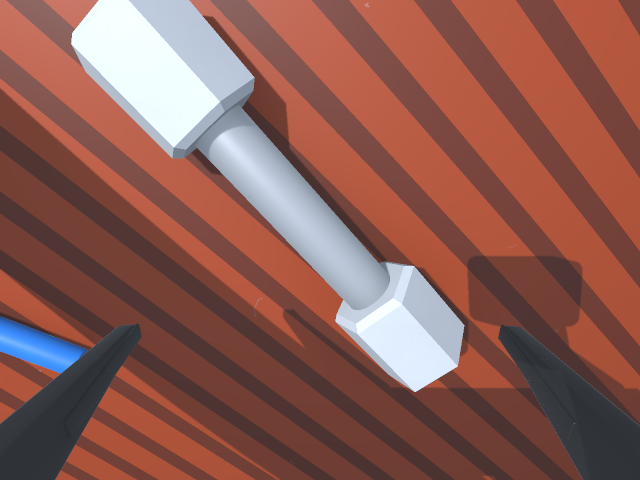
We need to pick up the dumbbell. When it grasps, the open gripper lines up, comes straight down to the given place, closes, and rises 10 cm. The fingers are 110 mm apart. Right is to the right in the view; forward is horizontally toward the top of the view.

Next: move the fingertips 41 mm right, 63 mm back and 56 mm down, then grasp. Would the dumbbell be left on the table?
Yes.

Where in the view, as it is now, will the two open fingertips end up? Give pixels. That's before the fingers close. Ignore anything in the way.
(292, 366) and (509, 367)
